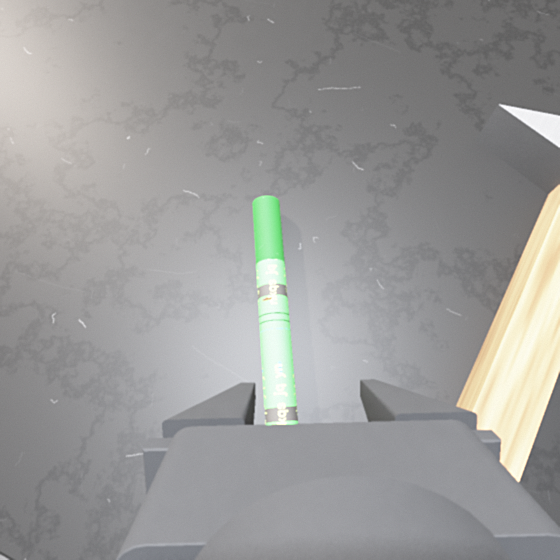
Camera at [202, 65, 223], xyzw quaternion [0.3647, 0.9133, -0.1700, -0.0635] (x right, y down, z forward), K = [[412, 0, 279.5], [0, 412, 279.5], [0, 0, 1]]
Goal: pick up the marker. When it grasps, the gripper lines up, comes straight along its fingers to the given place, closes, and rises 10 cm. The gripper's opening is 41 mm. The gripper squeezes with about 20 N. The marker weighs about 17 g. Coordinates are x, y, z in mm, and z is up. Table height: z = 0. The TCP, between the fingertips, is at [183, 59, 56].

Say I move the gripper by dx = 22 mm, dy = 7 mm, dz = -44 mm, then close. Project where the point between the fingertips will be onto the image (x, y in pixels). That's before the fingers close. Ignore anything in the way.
[280, 441]

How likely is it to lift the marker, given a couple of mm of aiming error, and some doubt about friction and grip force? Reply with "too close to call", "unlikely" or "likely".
too close to call

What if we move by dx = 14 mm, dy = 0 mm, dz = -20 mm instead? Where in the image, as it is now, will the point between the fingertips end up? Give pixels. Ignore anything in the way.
[282, 416]

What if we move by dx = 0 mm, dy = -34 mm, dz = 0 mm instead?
[250, 328]
